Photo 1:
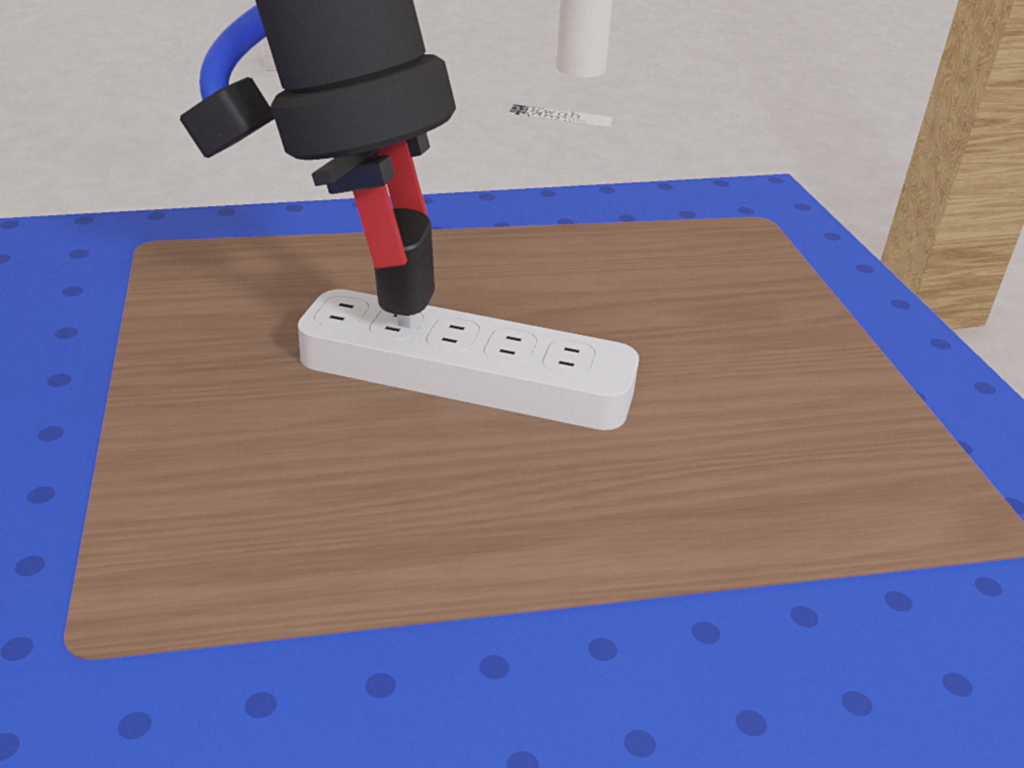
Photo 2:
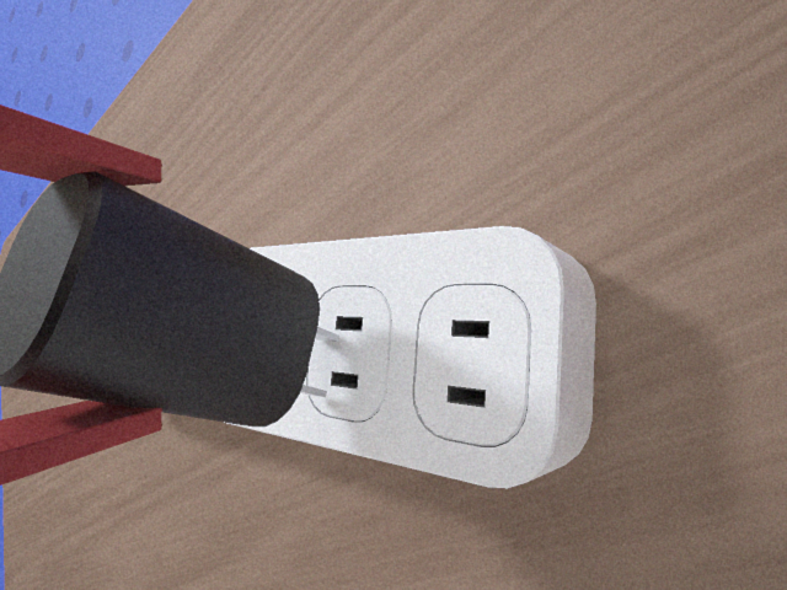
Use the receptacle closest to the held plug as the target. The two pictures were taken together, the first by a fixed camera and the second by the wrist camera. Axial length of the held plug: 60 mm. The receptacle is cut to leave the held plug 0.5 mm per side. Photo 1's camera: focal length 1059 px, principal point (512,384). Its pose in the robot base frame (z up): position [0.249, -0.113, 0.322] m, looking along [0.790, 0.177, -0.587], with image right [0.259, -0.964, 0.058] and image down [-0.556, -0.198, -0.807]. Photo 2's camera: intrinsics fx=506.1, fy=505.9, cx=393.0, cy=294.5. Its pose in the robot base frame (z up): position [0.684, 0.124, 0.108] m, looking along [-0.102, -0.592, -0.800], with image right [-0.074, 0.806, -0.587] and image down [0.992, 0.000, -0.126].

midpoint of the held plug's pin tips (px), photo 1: (408,318)
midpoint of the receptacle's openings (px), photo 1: (396,322)
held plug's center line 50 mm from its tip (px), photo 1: (402,244)
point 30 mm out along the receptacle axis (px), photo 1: (396,272)
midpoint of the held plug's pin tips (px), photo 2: (323,365)
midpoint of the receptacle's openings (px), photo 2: (346,351)
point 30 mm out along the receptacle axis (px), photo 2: (234,345)
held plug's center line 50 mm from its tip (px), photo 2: (105,294)
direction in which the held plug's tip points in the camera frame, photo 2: [0.57, 0.32, 0.76]
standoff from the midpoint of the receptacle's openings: 2 mm
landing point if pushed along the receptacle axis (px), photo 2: (328,365)
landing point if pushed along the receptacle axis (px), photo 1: (408,321)
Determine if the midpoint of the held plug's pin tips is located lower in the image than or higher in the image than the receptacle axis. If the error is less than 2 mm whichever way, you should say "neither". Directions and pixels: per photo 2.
lower
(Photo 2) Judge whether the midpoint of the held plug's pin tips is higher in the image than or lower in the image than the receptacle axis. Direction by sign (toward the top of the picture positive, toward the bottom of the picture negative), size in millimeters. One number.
-3
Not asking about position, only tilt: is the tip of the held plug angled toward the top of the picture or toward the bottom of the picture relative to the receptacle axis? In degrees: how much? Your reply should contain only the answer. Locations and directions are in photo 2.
down, 11.6°
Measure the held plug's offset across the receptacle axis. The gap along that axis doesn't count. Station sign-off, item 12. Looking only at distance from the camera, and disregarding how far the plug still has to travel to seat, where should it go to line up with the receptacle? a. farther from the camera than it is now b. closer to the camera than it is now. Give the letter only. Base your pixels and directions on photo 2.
b
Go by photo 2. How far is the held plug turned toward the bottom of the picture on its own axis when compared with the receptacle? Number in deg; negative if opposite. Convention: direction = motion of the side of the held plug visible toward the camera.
0.0
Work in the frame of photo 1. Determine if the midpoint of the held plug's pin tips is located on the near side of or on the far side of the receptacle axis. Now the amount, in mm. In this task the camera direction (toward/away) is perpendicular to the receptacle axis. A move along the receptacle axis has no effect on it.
far side, 2 mm
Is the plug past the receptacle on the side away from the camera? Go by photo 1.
Yes
